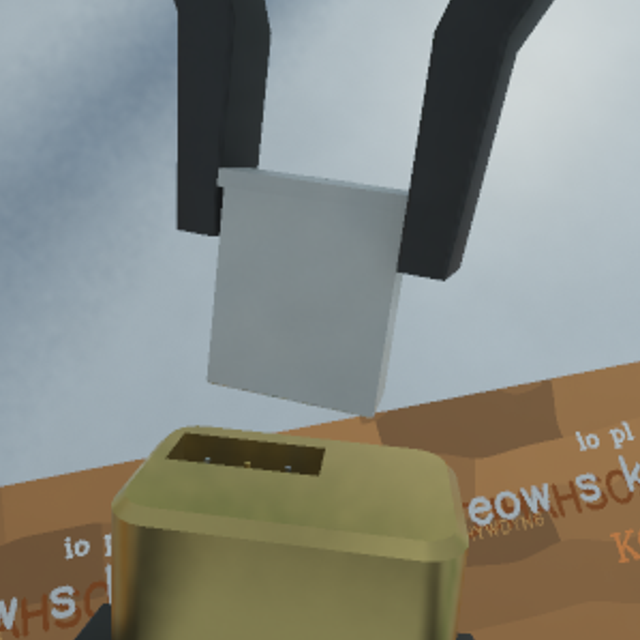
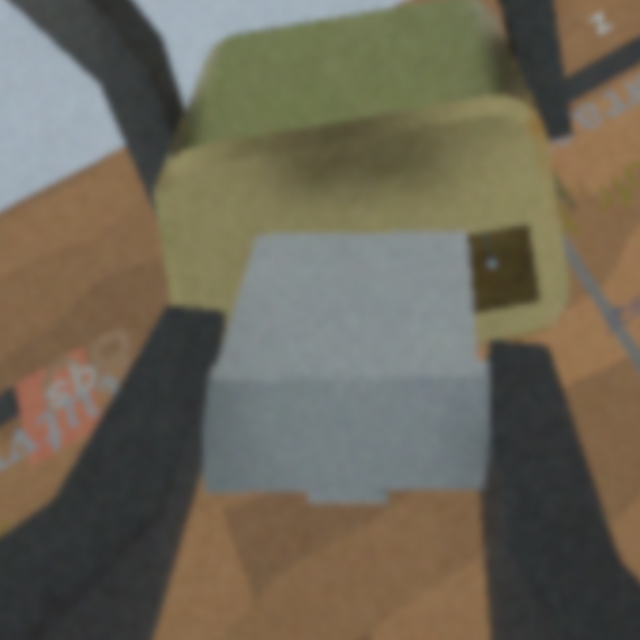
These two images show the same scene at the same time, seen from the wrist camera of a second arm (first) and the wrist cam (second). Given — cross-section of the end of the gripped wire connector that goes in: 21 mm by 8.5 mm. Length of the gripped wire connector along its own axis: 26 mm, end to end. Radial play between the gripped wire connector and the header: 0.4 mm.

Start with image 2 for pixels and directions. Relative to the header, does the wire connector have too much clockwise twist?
Yes.

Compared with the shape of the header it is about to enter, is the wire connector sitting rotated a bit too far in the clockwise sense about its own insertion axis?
Yes

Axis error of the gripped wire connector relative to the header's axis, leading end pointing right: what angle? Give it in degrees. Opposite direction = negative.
+3.4

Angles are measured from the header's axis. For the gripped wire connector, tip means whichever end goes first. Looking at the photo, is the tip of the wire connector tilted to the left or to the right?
To the right.

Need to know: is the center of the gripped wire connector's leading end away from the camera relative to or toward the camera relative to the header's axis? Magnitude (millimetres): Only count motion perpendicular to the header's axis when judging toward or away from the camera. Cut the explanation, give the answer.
toward, 8.8 mm

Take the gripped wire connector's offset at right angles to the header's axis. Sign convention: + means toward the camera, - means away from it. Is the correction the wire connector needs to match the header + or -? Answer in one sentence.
The correction is -.

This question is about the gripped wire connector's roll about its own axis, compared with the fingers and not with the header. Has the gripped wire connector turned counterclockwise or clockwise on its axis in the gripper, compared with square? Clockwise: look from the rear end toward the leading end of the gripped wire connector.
counterclockwise
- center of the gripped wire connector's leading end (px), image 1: (297, 389)
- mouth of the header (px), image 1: (248, 453)
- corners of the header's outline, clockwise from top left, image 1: (184, 432), (325, 448), (319, 476), (164, 458)
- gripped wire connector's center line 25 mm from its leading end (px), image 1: (321, 190)
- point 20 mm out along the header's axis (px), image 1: (254, 319)
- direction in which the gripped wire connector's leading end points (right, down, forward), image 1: [-0.12, 0.96, 0.24]
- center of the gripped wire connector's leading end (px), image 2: (362, 273)
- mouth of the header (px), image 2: (440, 279)
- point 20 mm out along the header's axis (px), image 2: (456, 384)
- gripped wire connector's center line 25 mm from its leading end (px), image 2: (347, 425)
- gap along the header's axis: 13.8 mm
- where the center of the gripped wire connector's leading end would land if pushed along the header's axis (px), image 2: (361, 212)
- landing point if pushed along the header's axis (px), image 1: (290, 489)

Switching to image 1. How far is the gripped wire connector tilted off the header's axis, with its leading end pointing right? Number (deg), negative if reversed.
-3.1

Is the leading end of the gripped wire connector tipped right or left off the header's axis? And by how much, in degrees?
left, 3.1 degrees
